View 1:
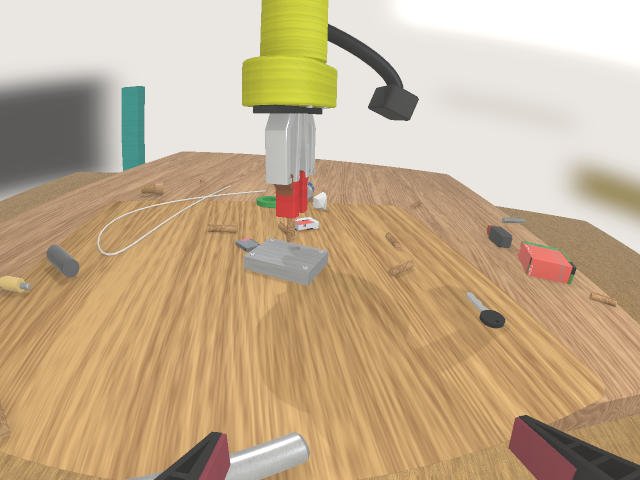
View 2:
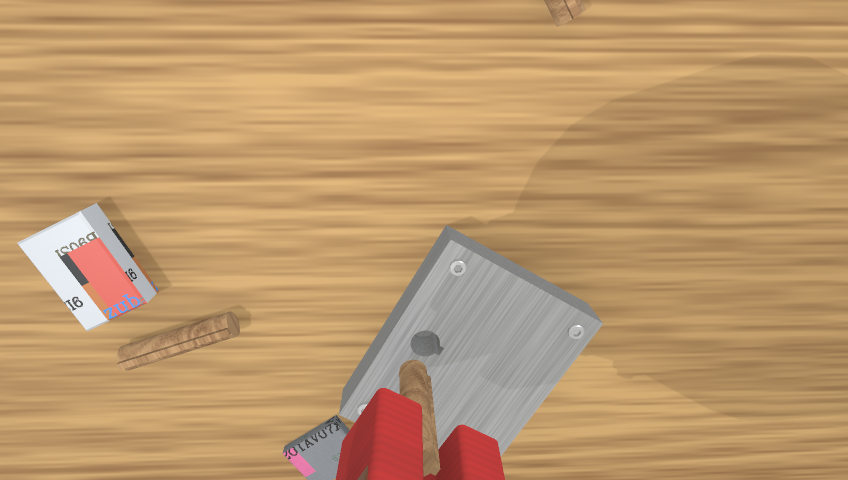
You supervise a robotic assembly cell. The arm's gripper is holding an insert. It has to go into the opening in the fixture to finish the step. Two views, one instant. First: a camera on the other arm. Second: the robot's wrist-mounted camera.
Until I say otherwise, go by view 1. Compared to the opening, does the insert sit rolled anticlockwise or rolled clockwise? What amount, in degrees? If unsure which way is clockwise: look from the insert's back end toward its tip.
0°
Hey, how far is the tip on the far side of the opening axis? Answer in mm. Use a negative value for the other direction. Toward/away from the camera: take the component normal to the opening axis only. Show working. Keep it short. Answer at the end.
View 1: tip at [290, 240], opening at [295, 248]
View 2: tip at [413, 371], opening at [425, 343]
Let g be the gap along the axis, d the offset away from view 1's camera, and s the offset to the right in view 1
s ≈ -5.3 mm
In view 1 it looks 6.4 mm out along the axis: 0.92 g + 0.4 d = 6.4
In view 2 it looks -3.9 mm across the axis (right is positive): -0.98 d + 0.21 s = -3.9
Solving: g = 5.7 mm, d = 2.8 mm
So: +2.8
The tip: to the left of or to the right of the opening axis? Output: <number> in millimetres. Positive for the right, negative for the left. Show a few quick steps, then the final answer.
Tip at [290, 240], opening at [295, 248]
Gap along the axis ≈ 5.8 mm
Pushed straight in, it lands at [290, 246]
Its miss has a component of 5.8 px to the left
Scale that way ≈ 1.08 px/mm
Offset = 5.8 / 1.08 = 5.4 mm
So: -5.4
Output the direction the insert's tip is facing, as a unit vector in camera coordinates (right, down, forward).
[-0.08, 0.93, 0.37]
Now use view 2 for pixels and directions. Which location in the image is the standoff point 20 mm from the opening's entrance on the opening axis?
[429, 387]
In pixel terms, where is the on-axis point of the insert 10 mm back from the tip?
[414, 394]
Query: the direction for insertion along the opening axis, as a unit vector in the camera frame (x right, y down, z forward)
[-0.04, -0.33, 0.94]
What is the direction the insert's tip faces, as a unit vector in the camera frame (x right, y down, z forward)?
[-0.04, -0.33, 0.94]
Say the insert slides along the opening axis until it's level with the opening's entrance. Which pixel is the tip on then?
[412, 359]
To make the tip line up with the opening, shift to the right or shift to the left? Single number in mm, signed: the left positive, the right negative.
-3.8
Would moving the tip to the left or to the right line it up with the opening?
Right
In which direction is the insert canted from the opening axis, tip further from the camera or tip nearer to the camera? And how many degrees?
0°
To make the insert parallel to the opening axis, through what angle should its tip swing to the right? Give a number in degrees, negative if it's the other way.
0
